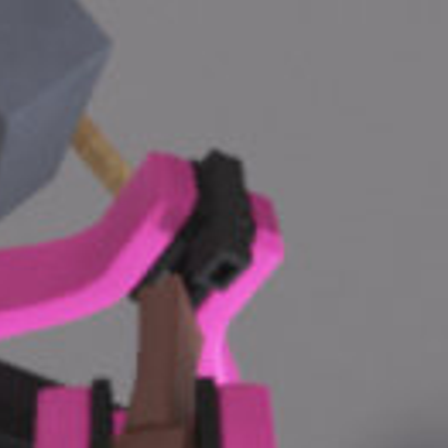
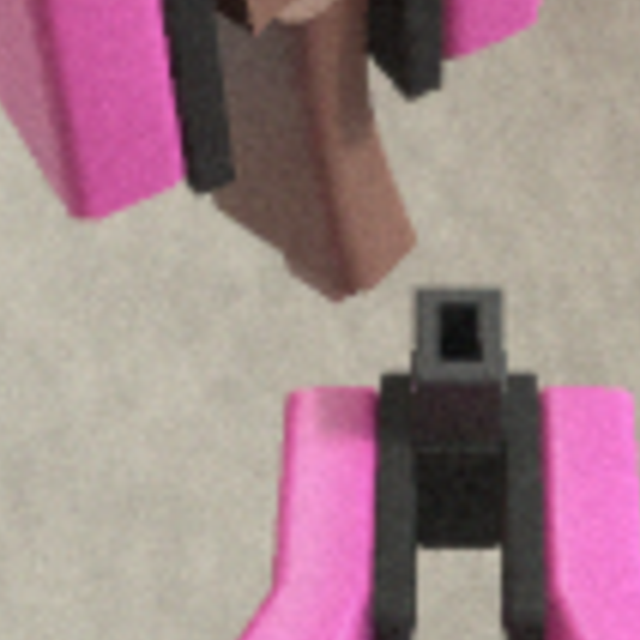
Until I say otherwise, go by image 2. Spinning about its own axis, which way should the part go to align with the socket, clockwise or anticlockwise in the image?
It should go clockwise.
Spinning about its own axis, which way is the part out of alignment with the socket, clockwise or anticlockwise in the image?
It's out anticlockwise.
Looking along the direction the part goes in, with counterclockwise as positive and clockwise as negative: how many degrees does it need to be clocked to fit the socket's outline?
-50°
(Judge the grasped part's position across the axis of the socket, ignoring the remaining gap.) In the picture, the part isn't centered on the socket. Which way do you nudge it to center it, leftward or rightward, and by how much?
Rightward, 8.2 mm
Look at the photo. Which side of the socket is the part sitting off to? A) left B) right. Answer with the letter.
A
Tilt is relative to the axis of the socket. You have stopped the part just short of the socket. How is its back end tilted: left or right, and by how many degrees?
Left, 5°
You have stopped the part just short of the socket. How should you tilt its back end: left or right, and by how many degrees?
Right, 5°
